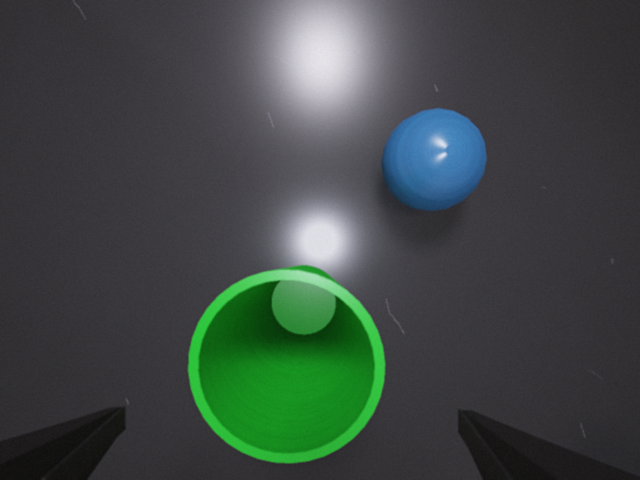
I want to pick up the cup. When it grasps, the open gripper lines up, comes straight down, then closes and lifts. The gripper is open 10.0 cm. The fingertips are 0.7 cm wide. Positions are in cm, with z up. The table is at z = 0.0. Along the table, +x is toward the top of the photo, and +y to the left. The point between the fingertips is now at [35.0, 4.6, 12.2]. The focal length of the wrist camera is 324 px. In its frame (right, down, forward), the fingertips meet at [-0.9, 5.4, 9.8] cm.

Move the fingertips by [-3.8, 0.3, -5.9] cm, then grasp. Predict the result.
It slips out as the fingers close.

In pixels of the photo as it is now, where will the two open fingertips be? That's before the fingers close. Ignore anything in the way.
[195, 422] and [400, 424]

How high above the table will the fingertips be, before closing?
6.3 cm
